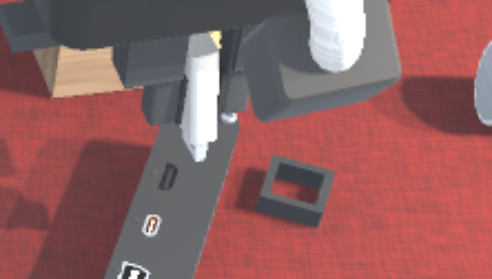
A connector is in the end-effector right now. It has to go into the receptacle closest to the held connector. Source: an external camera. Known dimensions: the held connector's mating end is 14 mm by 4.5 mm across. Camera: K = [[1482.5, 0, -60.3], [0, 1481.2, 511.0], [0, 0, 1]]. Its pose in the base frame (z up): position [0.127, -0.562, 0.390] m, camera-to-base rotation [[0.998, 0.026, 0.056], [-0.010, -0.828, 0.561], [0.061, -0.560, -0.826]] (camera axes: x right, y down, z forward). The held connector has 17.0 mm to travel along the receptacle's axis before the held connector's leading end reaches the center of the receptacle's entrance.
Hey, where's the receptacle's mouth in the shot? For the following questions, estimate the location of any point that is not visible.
x=168, y=177

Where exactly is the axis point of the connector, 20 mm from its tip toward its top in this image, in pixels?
x=195, y=100

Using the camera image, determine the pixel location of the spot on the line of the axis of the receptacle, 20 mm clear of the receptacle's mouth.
x=179, y=134

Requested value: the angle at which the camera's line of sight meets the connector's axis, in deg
52

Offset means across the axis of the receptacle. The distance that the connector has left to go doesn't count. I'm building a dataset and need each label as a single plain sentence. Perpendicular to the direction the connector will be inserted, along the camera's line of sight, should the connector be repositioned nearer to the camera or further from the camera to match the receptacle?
It should be repositioned further from the camera.

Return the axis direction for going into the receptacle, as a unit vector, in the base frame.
[0.00, 0.00, -1.00]

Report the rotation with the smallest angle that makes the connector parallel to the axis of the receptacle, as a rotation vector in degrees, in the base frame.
[4, 11, 0]

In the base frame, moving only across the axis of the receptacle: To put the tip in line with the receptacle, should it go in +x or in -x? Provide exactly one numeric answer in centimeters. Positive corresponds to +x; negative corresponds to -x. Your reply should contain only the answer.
-0.59

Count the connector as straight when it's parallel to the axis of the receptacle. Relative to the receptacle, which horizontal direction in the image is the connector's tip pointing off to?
Right

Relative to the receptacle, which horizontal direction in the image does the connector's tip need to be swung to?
Left

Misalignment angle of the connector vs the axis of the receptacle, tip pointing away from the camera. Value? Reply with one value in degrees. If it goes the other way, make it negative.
-1

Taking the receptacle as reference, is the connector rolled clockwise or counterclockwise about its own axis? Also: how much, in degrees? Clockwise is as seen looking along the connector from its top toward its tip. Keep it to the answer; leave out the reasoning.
31 degrees counterclockwise

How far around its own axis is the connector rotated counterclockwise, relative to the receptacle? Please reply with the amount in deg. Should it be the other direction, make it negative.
31

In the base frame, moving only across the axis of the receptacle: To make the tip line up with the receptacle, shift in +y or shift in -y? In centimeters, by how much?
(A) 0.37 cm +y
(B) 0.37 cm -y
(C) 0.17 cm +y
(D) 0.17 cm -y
A

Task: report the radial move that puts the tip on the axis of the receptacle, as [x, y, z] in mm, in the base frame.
[-5.9, 3.7, 0.0]
